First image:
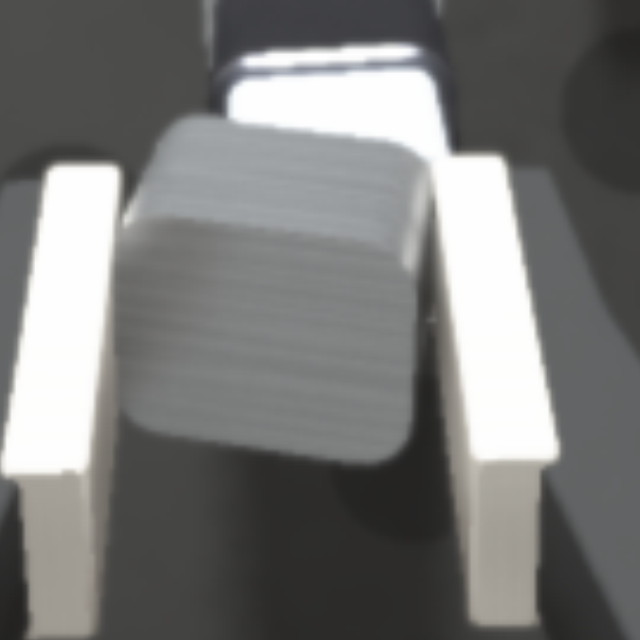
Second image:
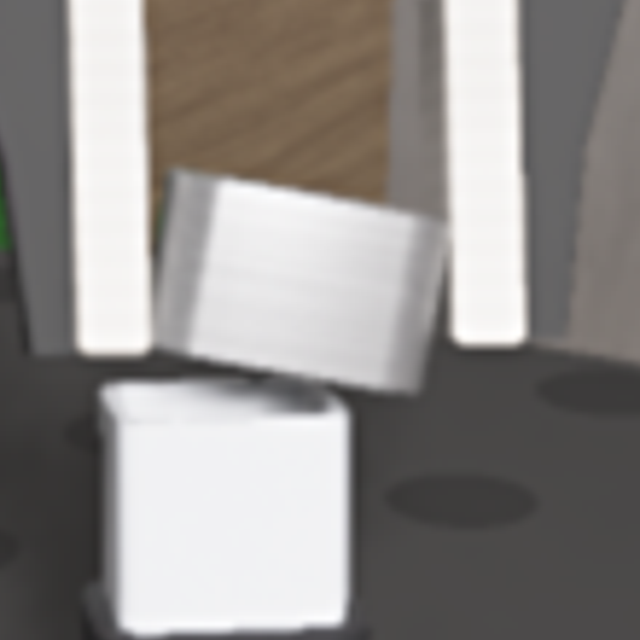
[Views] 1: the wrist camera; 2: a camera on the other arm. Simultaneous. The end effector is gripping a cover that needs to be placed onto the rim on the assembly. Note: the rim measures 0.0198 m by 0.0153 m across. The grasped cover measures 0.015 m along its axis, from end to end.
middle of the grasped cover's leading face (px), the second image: [275, 363]

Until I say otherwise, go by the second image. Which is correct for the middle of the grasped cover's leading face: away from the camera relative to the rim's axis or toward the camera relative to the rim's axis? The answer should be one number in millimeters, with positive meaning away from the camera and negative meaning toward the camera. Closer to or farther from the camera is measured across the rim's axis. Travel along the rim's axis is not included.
-3.1

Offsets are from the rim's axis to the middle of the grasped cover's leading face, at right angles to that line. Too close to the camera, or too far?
Too close.
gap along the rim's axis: 4.1 mm
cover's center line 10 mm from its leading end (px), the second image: [296, 249]
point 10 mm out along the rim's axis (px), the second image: [222, 288]
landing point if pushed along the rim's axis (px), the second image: [275, 409]

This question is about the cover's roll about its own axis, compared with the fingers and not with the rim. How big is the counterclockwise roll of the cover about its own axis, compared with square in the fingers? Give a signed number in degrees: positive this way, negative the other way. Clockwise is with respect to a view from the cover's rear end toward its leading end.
-2
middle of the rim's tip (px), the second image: [222, 400]
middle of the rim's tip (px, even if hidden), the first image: [342, 244]
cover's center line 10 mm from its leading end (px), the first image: [271, 301]

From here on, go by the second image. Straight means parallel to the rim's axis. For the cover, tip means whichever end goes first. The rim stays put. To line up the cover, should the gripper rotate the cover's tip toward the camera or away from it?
Rotate the tip 8° away from the camera.

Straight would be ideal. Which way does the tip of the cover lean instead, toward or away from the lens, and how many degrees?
Toward the lens, 8°
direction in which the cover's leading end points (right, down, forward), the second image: [-0.18, 0.98, 0.08]
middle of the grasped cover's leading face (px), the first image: [294, 228]
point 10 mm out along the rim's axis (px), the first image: [347, 304]
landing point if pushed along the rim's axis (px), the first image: [294, 205]

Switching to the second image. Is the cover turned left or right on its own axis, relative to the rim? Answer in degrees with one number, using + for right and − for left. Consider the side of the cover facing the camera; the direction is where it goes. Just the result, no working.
-5

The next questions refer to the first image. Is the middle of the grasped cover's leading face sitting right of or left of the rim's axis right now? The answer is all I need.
left
